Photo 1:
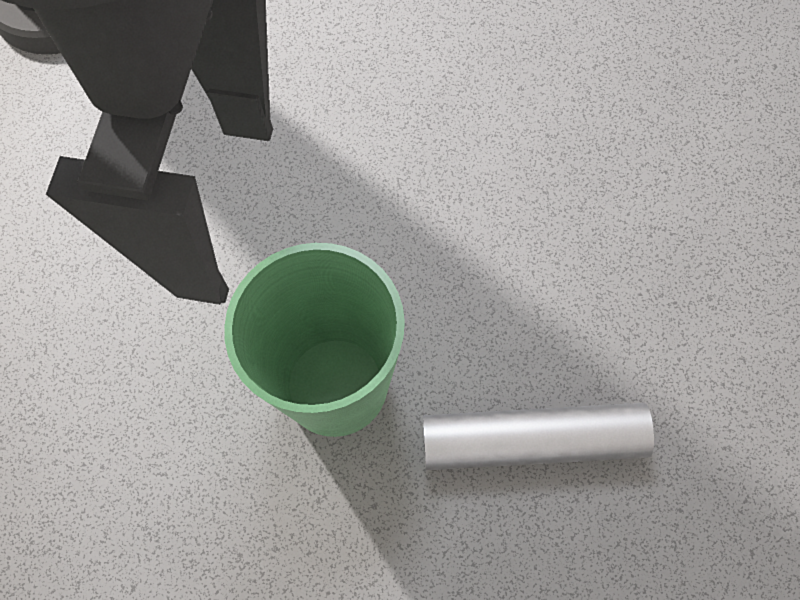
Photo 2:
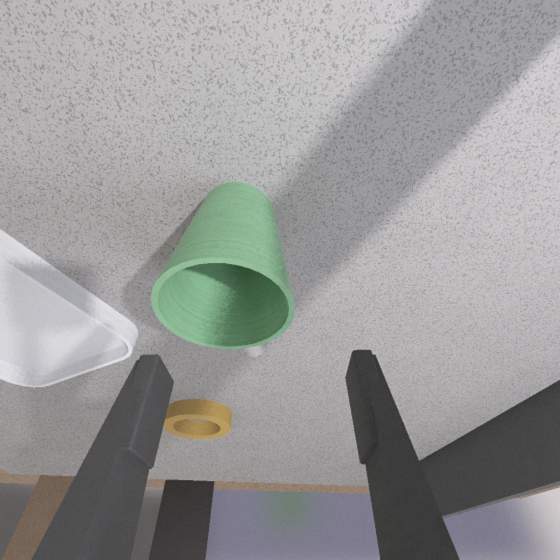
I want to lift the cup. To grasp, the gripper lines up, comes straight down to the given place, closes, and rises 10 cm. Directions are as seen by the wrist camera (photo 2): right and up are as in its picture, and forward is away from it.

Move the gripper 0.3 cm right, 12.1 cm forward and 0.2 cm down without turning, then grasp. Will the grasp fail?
Yes
